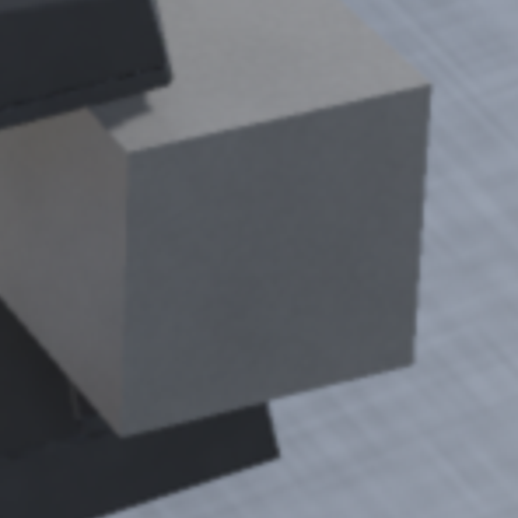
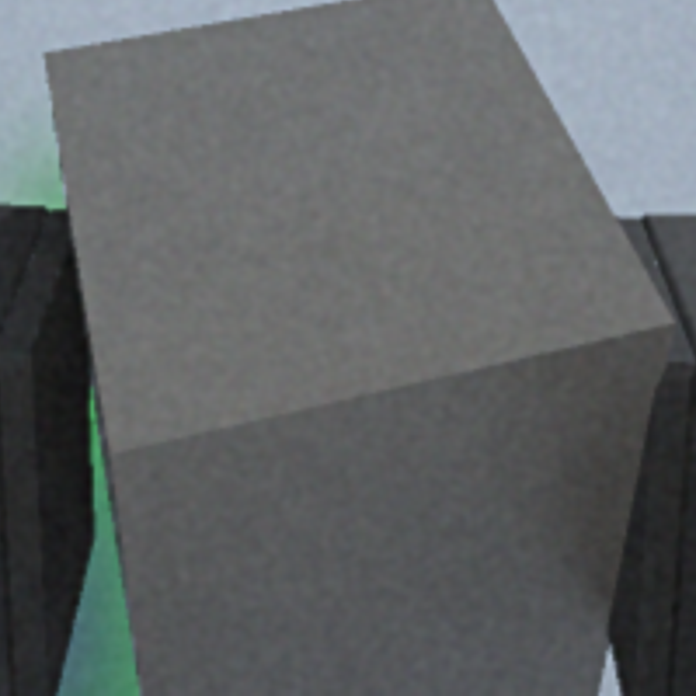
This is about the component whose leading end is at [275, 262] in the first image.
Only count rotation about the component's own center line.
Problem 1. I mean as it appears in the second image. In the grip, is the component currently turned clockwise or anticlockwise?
anticlockwise

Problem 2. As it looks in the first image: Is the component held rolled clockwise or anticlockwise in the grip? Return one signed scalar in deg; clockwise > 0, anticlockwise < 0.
16

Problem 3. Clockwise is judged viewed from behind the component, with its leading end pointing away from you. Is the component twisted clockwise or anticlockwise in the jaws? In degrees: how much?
16 deg anticlockwise

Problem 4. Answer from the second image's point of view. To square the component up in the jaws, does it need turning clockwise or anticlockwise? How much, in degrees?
16 deg clockwise

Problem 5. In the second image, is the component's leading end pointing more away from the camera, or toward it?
away
